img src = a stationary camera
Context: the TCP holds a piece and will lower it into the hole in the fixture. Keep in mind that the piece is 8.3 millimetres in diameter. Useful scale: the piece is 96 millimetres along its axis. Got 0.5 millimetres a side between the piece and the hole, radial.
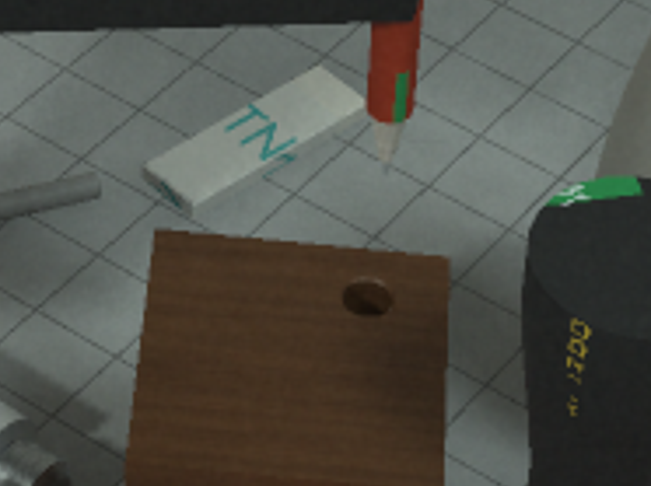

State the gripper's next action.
Swing the piece's back end 3° right, pivoting on its bottom. Then guide it straight in.
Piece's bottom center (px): (384, 175)
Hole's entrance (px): (367, 296)
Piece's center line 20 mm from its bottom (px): (391, 92)
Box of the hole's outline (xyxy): [342, 279, 392, 314]
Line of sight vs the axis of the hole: 45°
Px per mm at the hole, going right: 5.4
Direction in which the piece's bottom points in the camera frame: [-0.02, 0.66, 0.75]
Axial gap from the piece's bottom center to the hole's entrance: 31 mm
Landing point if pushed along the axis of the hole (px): (367, 296)
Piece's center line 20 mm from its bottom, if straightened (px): (396, 90)
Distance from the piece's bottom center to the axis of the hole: 0 mm
